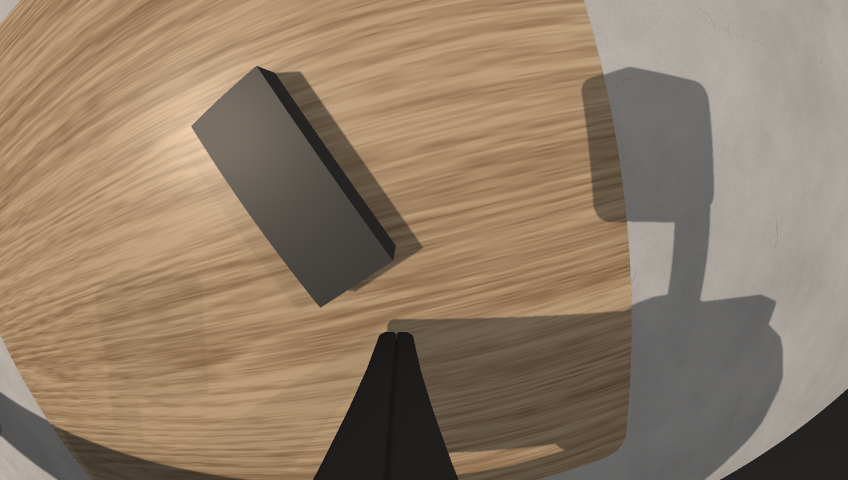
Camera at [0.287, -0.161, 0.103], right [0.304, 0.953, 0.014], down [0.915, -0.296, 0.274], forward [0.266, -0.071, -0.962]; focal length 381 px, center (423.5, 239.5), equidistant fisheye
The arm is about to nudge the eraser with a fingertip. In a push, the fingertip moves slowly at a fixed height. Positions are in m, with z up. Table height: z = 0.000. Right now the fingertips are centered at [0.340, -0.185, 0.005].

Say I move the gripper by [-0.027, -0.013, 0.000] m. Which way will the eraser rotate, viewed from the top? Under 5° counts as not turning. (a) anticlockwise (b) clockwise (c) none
b
